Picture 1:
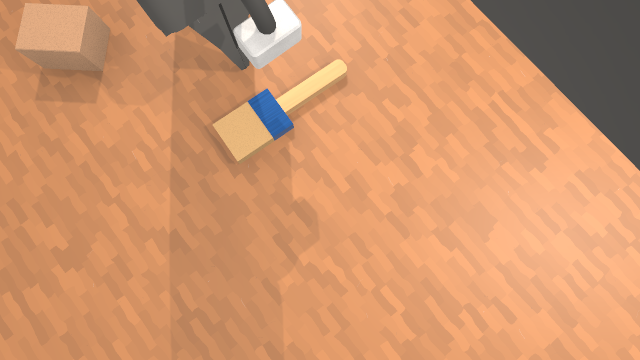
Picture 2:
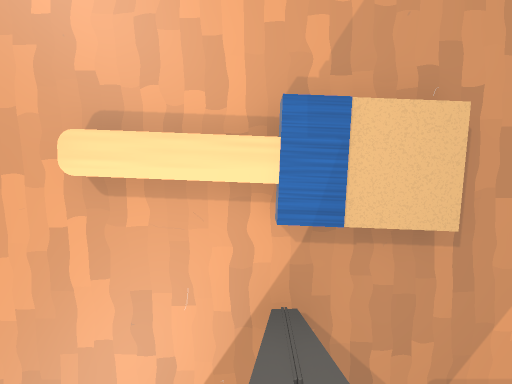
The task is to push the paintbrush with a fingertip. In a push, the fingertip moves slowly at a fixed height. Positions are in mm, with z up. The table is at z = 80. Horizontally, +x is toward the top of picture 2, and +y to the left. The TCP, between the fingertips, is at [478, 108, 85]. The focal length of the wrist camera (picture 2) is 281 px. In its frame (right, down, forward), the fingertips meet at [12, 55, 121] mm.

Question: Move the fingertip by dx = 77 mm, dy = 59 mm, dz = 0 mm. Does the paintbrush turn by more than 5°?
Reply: Yes.

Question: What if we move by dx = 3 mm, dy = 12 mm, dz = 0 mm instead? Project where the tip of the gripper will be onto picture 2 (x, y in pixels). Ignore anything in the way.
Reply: [255, 313]

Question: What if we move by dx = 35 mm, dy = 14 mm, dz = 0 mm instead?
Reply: [250, 240]

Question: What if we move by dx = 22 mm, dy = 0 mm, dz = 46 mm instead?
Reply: [301, 335]

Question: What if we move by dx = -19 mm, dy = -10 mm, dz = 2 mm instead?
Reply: [306, 366]
